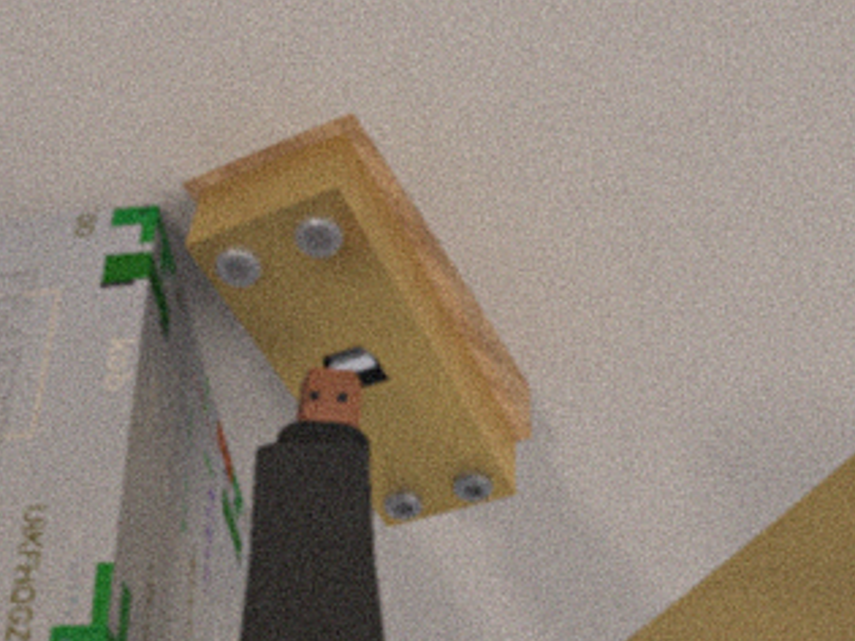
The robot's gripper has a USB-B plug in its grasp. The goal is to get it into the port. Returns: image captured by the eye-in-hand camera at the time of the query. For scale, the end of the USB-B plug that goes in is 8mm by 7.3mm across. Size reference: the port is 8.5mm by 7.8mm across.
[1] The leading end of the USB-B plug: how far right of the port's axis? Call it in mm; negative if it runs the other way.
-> -2.5
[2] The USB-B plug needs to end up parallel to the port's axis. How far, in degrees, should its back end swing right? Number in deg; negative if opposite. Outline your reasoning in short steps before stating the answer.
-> Tip at (331, 388)
10 mm back along its center line: (325, 441)
If it were straight, that would be at (324, 443)
The difference has a component of 0.0 px left
At about 8.0 px/mm, that's 0.0 / 8.0 = 0.0 mm
Its back end leans asin(0.0 / 10) = 0° that way
Answer: 0
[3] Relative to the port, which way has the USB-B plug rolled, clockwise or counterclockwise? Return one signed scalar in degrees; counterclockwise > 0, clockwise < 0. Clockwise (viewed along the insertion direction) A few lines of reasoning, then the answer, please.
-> Across its tip, its midline runs from (301, 386) to (362, 390)
Matched to the port, that would run from (305, 397) to (359, 379)
So it's rolled about 28° clockwise
Answer: -28
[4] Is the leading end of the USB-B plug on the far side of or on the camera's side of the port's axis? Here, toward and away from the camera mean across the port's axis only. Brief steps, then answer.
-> Tip at (331, 388), port at (352, 369)
Gap along the axis ≈ 14.3 mm
Pushed straight in, it lands at (340, 318)
Its miss has a component of 50.0 px towards the camera
Scale that way ≈ 5.21 px/mm
Offset = 50.0 / 5.21 = 9.6 mm
Answer: Camera's side
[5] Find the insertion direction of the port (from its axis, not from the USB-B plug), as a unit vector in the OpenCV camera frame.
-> [0.10, -0.76, 0.65]
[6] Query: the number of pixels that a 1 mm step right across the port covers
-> 6.8
